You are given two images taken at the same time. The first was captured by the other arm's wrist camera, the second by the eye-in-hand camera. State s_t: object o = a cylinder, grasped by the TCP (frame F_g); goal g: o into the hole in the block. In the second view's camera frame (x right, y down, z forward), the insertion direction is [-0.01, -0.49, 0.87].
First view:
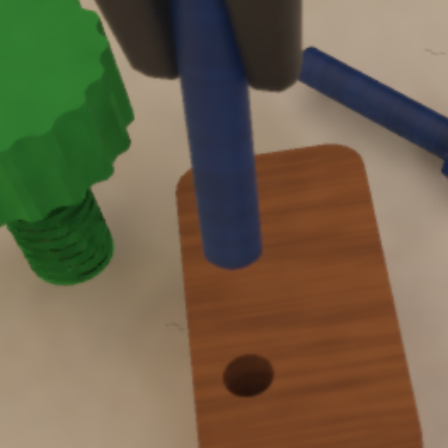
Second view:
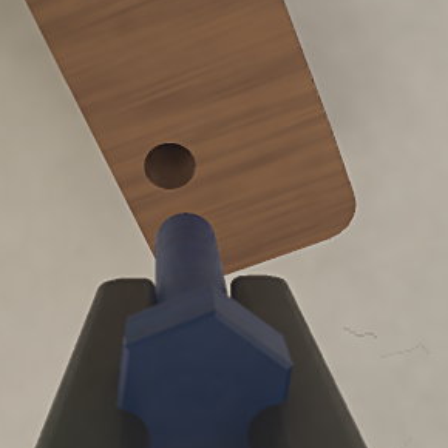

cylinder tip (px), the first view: (233, 256)
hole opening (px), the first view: (248, 375)
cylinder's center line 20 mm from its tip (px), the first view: (220, 135)
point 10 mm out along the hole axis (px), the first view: (238, 343)
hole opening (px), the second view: (169, 166)
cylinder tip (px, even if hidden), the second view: (185, 240)
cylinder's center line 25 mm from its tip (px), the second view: (191, 292)
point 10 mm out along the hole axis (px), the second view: (169, 193)
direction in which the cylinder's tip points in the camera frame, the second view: [-0.02, -0.23, 0.97]
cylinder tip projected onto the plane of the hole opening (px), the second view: (183, 152)
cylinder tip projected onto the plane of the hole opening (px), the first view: (265, 365)
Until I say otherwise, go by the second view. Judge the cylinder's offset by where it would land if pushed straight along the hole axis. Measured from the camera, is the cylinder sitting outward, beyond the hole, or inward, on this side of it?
Inward
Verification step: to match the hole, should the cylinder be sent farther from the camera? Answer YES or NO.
YES
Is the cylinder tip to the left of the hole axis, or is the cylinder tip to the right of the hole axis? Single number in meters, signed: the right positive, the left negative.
0.002
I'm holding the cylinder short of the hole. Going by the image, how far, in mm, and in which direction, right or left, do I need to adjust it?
2 mm, left
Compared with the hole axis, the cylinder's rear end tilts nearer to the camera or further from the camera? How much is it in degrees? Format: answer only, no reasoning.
nearer, 15.5 degrees
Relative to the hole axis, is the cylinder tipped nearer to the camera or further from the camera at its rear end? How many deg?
nearer, 15.5 degrees
